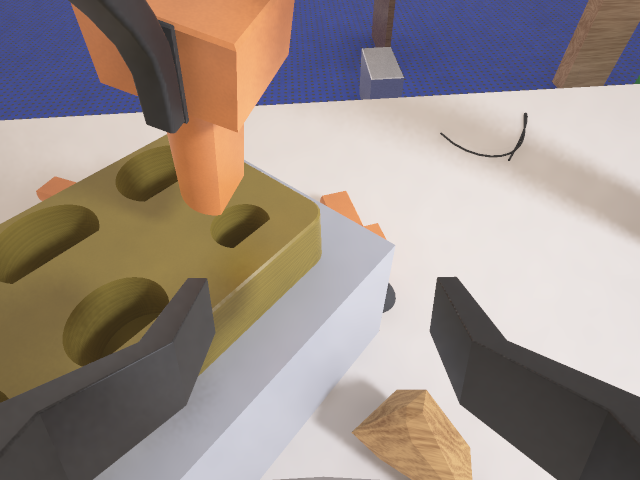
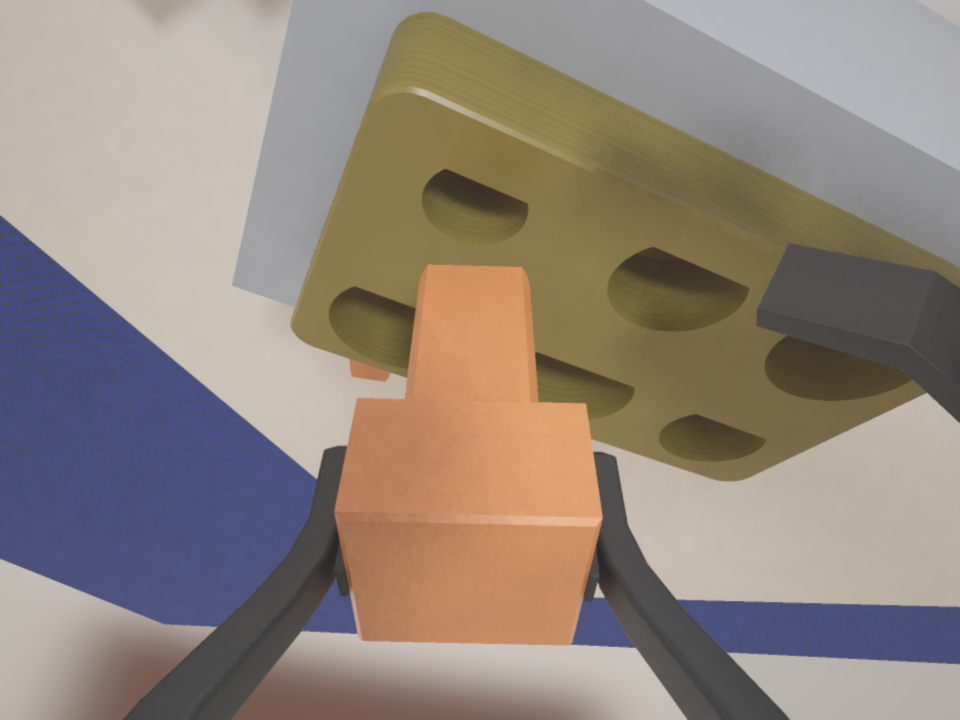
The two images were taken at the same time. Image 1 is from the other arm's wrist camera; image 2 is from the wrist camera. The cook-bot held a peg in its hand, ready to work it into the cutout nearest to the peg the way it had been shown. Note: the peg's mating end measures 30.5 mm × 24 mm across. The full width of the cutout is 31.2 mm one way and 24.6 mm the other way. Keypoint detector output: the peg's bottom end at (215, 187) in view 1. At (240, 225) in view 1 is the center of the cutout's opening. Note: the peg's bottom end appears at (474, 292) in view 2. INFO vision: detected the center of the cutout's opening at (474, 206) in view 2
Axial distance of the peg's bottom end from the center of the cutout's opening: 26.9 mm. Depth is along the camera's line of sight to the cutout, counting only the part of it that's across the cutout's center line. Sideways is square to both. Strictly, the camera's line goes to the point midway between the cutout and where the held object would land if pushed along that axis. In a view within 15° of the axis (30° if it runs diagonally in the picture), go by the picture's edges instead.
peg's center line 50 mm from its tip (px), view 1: (206, 98)
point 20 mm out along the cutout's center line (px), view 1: (232, 196)
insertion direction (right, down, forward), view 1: [0.03, 0.65, 0.76]
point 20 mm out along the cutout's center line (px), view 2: (465, 258)
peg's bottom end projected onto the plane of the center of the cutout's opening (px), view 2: (485, 222)
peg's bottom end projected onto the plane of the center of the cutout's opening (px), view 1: (227, 227)

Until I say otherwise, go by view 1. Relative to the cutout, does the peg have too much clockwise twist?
No.

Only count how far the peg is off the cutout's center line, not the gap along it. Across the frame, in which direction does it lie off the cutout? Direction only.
left

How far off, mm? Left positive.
7 mm

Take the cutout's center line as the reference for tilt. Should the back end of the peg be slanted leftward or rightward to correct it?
It should be slanted leftward.

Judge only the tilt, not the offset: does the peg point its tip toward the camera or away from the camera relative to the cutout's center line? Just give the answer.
away

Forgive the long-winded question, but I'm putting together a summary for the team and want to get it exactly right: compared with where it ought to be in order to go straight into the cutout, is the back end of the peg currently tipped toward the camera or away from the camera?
Toward
